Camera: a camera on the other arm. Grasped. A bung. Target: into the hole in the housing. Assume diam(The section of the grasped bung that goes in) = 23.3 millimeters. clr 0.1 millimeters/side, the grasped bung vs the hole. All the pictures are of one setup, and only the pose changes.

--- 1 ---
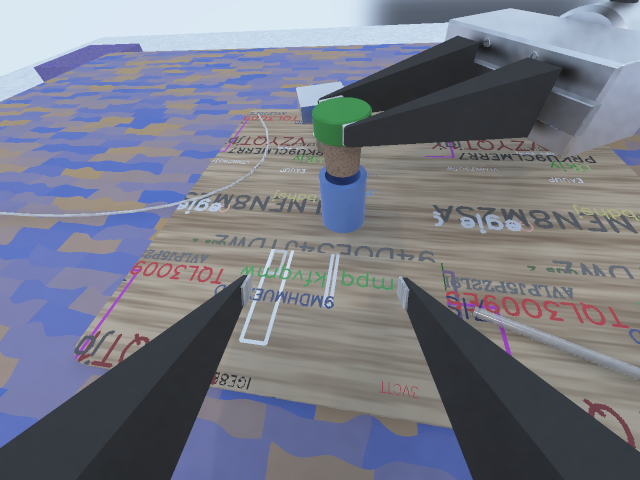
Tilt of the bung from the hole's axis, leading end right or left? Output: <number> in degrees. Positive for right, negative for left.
0.0
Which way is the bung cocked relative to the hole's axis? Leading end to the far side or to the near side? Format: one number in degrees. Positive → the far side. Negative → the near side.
0.0
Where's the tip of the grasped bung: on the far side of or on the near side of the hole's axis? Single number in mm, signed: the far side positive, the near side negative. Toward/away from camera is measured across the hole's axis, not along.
0
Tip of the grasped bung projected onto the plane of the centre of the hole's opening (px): (342, 174)
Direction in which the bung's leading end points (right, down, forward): [0.07, 0.68, 0.73]

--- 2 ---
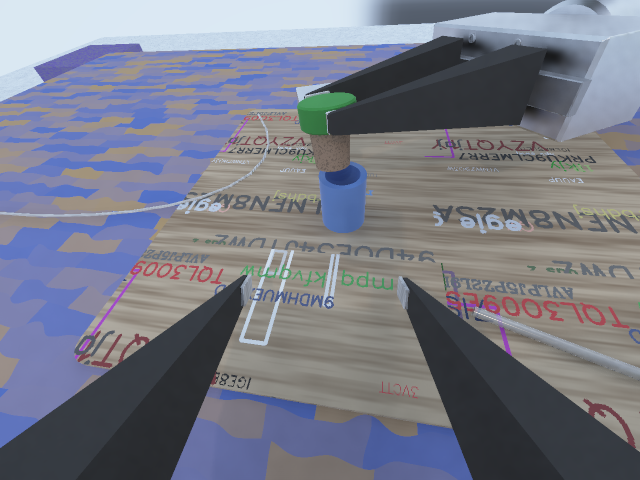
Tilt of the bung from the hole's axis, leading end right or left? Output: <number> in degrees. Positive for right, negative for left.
3.7
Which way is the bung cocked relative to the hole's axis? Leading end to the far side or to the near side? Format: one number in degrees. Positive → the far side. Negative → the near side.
-9.0
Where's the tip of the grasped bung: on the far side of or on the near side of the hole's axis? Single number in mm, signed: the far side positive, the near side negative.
-2
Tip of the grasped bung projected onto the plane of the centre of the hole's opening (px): (333, 176)
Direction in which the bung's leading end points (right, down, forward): [0.13, 0.78, 0.61]
